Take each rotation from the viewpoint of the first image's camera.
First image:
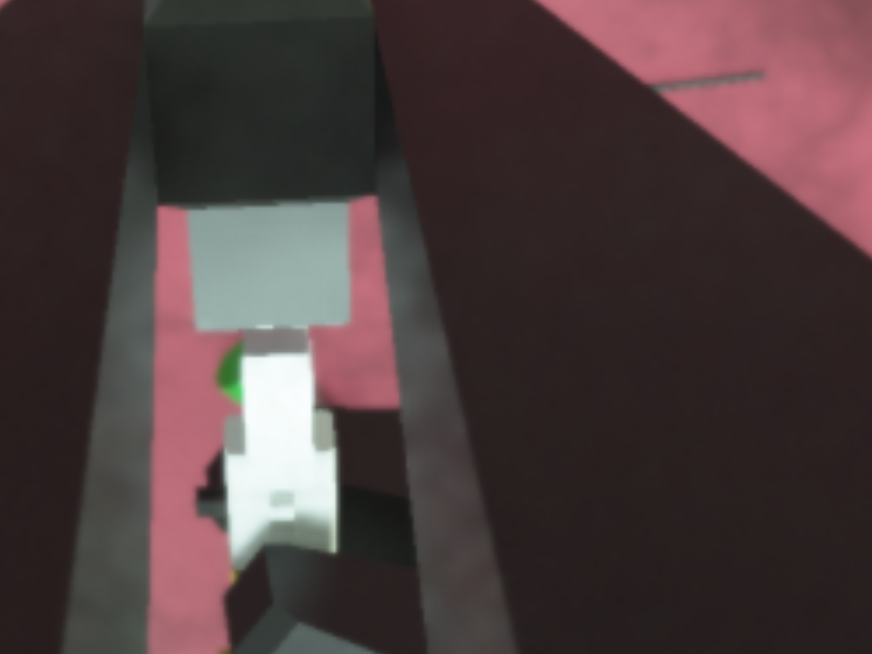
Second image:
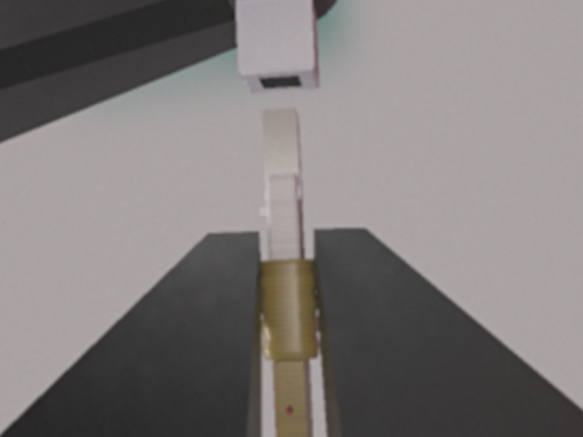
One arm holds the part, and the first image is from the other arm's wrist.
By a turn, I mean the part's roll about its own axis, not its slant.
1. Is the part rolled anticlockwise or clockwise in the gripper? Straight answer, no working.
clockwise
